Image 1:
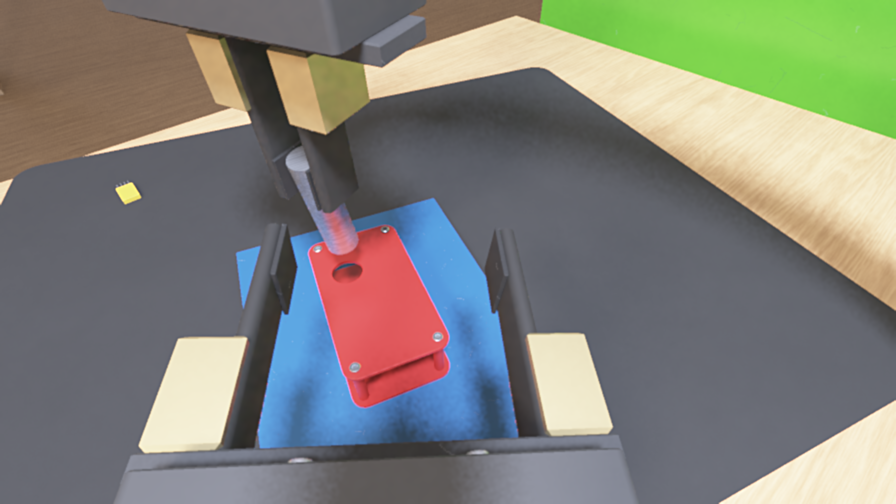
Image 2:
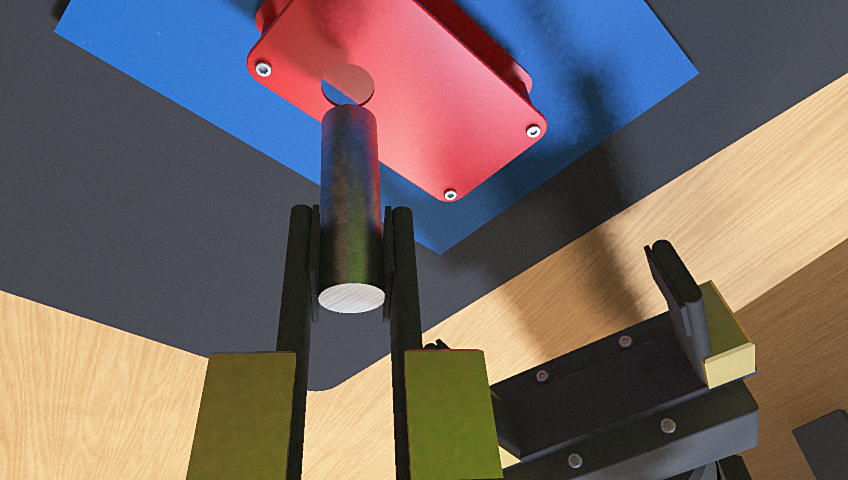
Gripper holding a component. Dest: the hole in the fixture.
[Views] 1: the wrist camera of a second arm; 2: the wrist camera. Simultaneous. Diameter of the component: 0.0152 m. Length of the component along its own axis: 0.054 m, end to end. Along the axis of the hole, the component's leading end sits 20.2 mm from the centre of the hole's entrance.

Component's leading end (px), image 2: (349, 123)
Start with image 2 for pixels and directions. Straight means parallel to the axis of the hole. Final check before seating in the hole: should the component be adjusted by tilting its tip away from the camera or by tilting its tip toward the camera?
It should be adjusted by tilting its tip 9° away from the camera.
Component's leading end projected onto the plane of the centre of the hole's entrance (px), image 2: (349, 82)
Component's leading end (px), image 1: (342, 241)
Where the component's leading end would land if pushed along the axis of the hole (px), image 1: (350, 269)
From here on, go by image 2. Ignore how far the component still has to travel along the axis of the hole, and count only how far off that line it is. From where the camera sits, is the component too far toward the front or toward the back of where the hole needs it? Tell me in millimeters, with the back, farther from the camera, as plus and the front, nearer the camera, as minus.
-1.7 mm
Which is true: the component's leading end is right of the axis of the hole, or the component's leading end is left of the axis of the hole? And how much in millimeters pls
0.4 mm right
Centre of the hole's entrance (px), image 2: (347, 87)
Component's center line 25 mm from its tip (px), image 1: (327, 207)
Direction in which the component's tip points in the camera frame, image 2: [-0.08, -0.85, 0.53]
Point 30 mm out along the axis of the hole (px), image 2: (347, 151)
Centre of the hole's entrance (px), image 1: (347, 271)
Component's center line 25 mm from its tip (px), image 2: (350, 196)
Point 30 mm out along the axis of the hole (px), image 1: (335, 228)
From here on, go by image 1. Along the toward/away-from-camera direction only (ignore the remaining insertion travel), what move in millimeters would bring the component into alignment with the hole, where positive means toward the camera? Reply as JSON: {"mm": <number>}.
{"mm": 0.9}
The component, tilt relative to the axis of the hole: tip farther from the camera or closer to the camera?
Farther
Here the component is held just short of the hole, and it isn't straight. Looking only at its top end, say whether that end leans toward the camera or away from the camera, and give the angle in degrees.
Toward the camera, 7°
